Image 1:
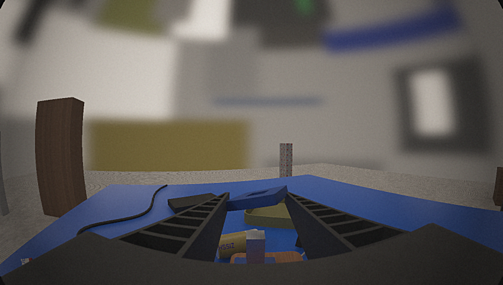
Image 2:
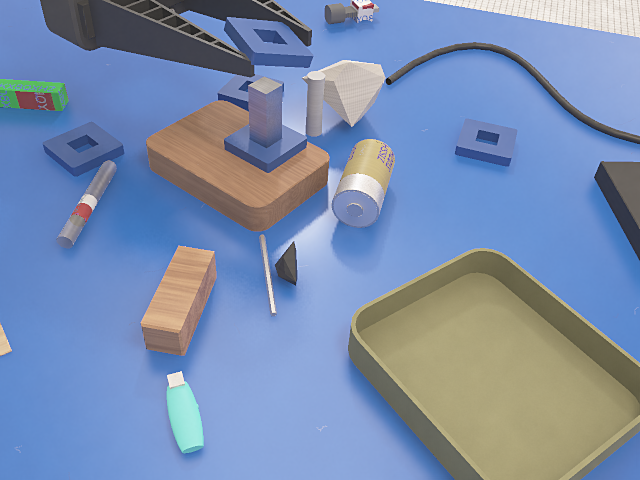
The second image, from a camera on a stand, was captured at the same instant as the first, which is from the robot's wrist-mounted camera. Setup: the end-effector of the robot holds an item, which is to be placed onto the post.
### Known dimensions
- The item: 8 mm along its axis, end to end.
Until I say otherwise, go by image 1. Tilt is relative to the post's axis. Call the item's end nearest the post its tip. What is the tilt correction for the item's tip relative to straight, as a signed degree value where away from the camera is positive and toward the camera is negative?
+10°
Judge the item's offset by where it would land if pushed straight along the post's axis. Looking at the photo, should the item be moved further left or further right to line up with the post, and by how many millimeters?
Further left, 3 mm
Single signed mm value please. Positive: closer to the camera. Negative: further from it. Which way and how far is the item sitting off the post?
-5
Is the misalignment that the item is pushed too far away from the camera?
Yes
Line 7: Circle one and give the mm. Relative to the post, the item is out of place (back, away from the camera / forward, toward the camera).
Back, away from the camera, 5 mm
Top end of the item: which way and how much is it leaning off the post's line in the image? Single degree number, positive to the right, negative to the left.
-13°
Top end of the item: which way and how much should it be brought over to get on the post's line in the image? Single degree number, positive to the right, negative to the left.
13°
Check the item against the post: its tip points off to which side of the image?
Right
